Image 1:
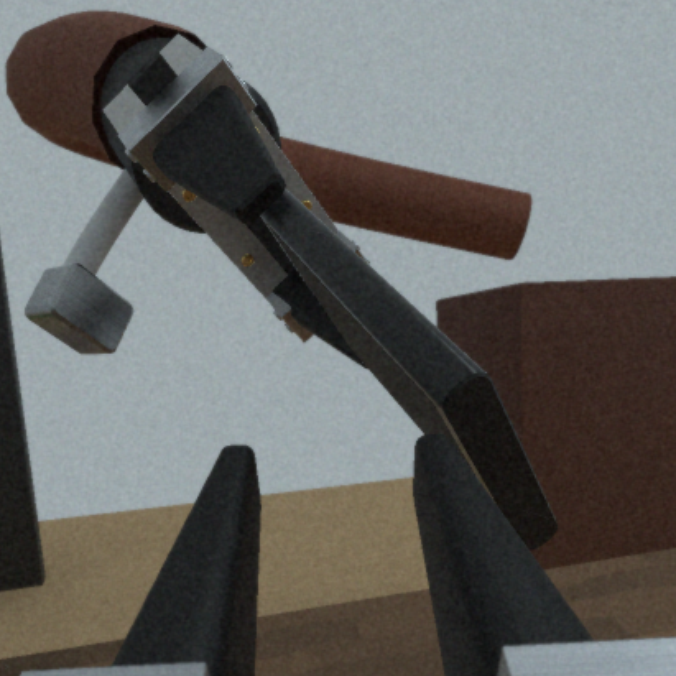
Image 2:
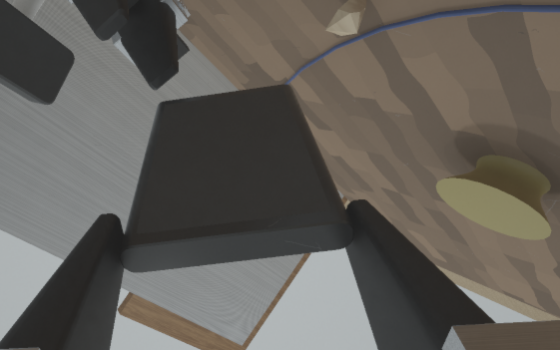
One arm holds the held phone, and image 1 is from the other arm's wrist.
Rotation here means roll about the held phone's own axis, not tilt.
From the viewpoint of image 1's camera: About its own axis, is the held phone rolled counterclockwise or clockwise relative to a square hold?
Clockwise
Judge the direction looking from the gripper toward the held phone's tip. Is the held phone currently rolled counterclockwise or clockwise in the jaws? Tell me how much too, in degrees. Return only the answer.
Counterclockwise, 5 degrees
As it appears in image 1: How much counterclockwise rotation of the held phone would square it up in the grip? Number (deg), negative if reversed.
+5
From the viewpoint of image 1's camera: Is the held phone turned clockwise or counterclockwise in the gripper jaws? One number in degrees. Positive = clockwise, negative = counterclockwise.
+5
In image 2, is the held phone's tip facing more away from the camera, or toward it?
Away
